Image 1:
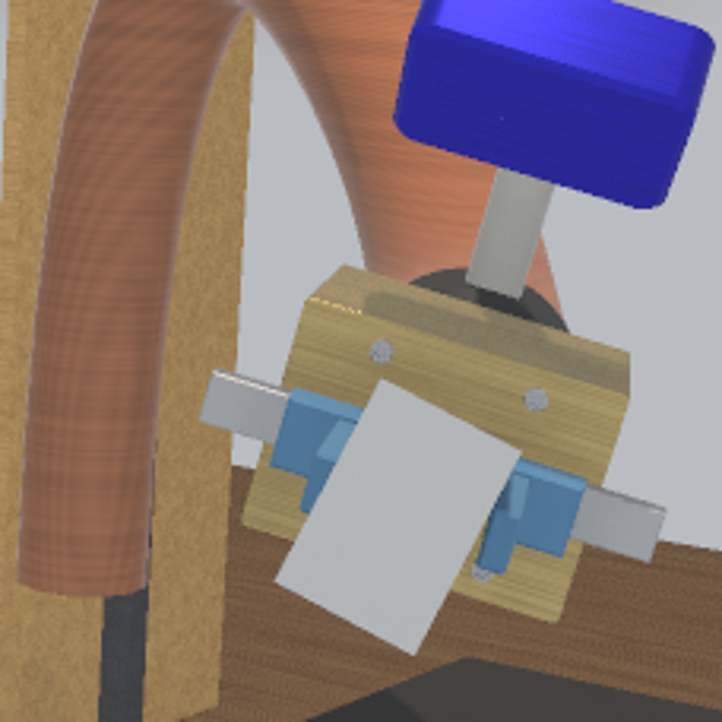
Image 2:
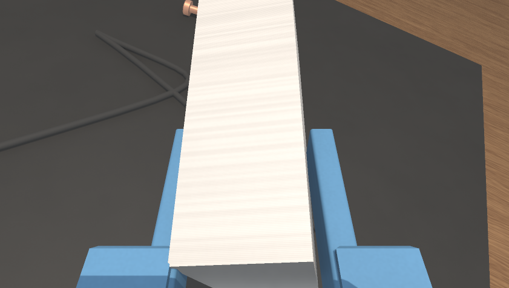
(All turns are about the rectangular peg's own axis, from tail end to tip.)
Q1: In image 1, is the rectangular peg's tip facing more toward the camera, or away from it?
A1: toward
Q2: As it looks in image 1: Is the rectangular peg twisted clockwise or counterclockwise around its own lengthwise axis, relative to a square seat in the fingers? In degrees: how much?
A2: clockwise, 10.4 degrees
